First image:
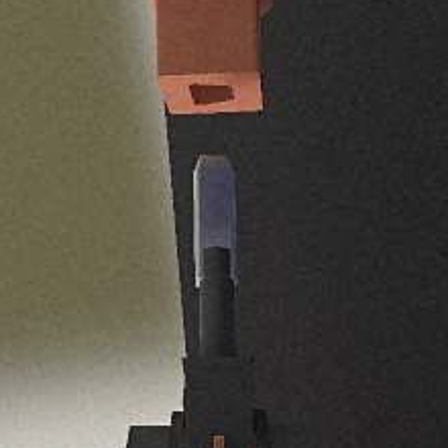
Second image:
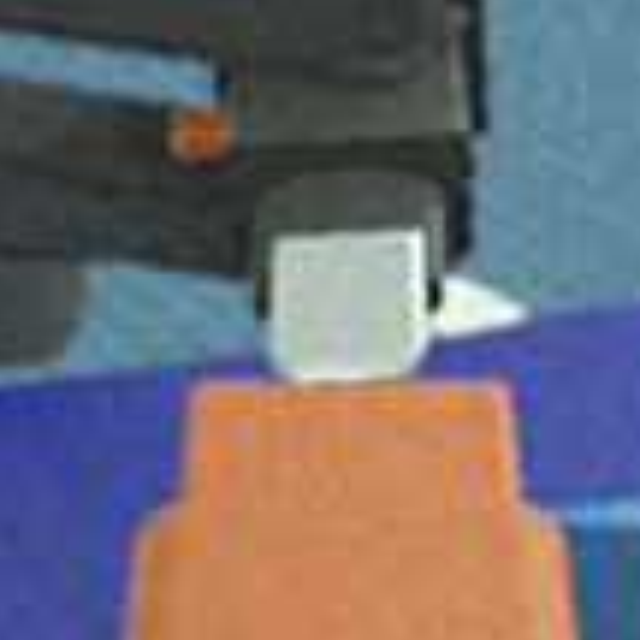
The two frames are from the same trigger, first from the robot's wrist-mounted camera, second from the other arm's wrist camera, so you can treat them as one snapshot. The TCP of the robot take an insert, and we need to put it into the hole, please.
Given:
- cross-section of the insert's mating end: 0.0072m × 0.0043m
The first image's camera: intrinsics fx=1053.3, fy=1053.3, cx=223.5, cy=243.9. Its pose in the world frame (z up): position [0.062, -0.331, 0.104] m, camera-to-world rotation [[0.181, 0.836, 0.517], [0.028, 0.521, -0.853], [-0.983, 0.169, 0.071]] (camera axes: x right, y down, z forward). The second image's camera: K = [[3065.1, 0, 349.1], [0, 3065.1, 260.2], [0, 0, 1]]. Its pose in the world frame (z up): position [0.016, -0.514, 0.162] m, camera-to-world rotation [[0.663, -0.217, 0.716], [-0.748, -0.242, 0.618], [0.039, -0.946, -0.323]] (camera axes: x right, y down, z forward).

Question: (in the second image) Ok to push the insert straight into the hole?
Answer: Not yet. Roll the insert 4° anticlockwise, as seen from its rear end. Then push it straight in.
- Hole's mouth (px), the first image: [212, 94]
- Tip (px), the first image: [214, 160]
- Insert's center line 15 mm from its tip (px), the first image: [216, 300]
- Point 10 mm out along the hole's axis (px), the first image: [214, 184]
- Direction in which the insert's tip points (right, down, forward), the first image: [-0.02, -0.98, 0.17]
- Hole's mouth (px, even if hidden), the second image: [349, 491]
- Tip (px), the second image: [349, 407]
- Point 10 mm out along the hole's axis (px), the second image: [349, 379]
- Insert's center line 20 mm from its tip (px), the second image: [349, 213]
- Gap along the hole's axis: 7.4 mm
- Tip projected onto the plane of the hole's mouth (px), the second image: [349, 491]
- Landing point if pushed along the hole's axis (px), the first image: [212, 94]
